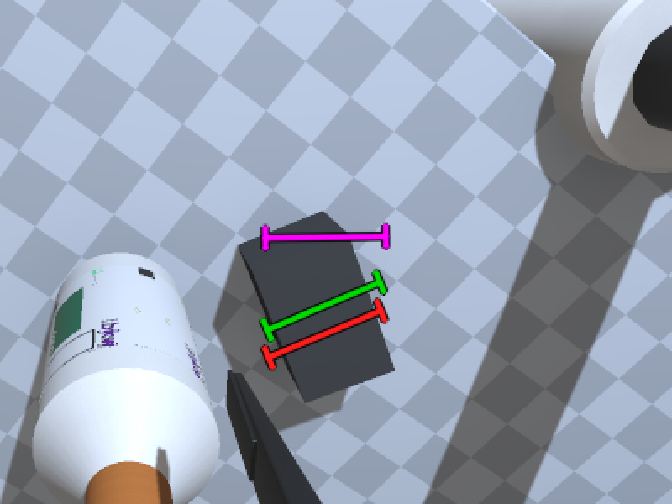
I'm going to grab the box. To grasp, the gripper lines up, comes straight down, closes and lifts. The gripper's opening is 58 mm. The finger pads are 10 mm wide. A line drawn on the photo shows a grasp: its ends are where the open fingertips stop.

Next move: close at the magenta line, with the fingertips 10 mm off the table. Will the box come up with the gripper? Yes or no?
No
